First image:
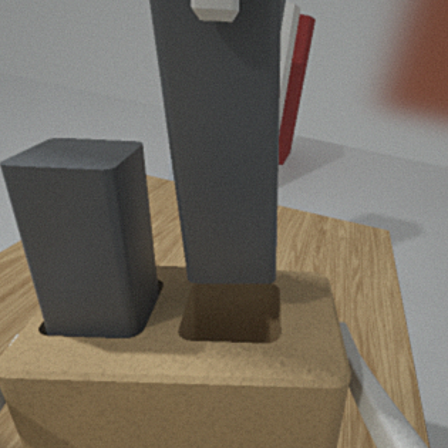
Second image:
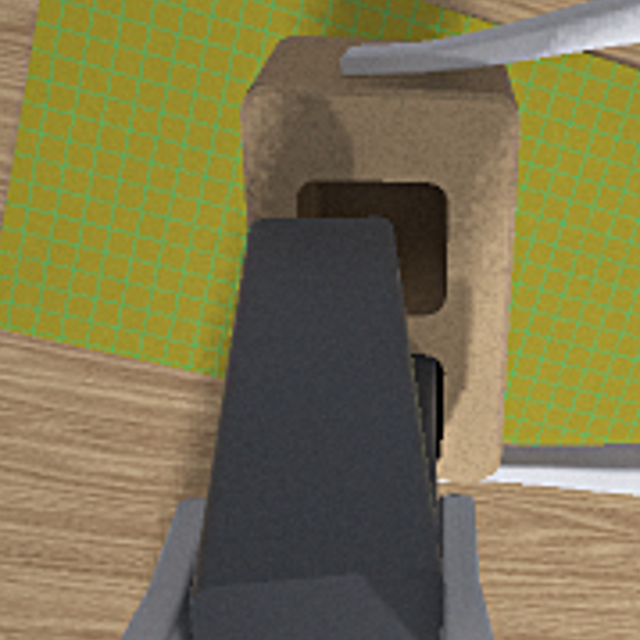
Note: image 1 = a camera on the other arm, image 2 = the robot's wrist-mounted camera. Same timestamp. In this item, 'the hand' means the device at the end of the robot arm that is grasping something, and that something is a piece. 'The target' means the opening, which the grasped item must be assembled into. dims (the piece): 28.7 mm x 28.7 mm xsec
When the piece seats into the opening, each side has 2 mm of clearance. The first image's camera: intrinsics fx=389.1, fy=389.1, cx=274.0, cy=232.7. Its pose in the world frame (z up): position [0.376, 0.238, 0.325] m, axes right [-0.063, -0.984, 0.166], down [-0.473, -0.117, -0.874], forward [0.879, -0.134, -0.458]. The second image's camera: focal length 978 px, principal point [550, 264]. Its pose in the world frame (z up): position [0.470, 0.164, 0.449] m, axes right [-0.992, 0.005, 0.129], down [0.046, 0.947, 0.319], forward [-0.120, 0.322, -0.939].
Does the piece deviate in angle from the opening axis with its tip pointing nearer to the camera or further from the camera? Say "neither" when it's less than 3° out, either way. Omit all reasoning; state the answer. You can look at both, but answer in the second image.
neither
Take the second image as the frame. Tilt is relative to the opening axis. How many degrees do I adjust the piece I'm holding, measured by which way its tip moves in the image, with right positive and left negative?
6°
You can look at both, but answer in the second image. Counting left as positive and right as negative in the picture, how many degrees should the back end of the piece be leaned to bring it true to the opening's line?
6°
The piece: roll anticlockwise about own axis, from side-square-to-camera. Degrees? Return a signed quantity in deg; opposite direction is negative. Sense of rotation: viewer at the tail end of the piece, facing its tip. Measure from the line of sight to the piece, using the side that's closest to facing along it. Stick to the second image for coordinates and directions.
2
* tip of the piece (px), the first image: [234, 257]
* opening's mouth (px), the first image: [233, 308]
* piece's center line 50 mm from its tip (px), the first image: [227, 111]
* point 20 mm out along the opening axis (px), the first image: [233, 258]
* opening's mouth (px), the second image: [373, 250]
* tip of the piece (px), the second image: [323, 280]
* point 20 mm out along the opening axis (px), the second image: [368, 291]
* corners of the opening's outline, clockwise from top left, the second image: [295, 179], [449, 183], [445, 315], [300, 314]
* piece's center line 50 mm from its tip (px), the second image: [323, 426]
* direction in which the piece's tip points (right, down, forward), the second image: [-0.20, -0.46, 0.87]
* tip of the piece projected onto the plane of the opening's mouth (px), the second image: [330, 250]
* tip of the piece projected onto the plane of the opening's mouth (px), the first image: [234, 292]
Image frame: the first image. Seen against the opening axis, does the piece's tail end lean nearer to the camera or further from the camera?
nearer
